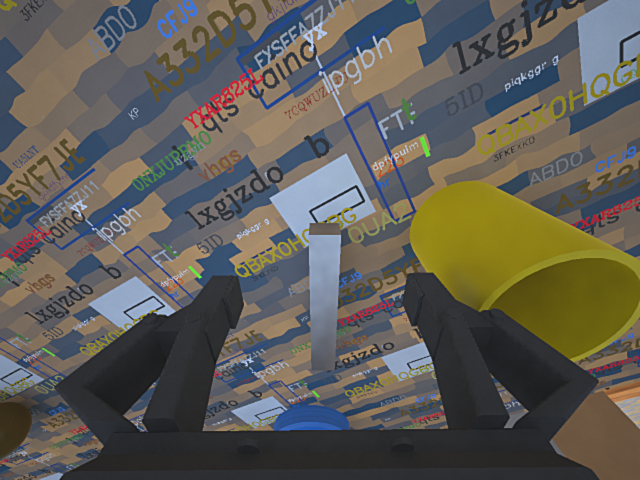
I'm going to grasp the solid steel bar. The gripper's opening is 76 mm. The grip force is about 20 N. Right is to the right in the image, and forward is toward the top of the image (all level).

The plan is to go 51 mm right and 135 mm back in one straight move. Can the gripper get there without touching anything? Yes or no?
Yes
